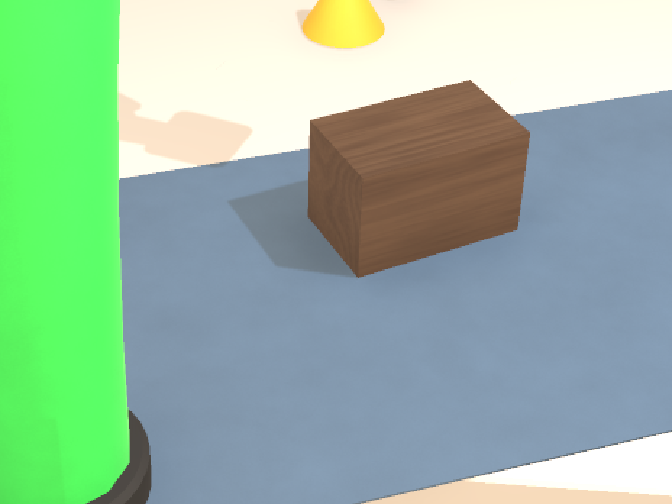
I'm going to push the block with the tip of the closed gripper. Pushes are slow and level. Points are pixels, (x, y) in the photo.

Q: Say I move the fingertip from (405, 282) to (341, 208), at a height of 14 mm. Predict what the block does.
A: It slides, and turns clockwise by about 55° (seen from above).
